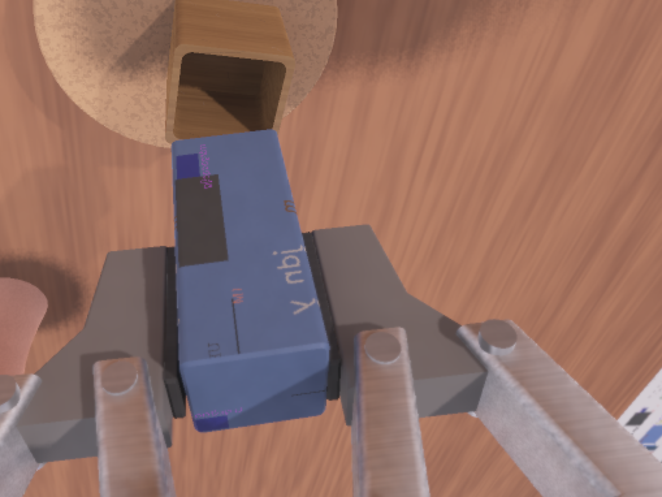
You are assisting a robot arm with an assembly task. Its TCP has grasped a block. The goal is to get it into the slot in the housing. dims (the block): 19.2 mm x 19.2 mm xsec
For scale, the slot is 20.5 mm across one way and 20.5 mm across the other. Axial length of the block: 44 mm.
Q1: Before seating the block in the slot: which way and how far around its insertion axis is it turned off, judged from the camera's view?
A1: counterclockwise 13°
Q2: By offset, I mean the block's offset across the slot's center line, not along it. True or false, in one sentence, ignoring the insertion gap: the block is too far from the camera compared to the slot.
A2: True, it is too far from the camera.
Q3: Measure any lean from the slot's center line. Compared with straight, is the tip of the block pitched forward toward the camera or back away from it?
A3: The tip is pitched forward toward the camera.
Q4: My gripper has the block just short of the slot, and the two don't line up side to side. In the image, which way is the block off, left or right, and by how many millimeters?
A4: Left, 1.5 mm
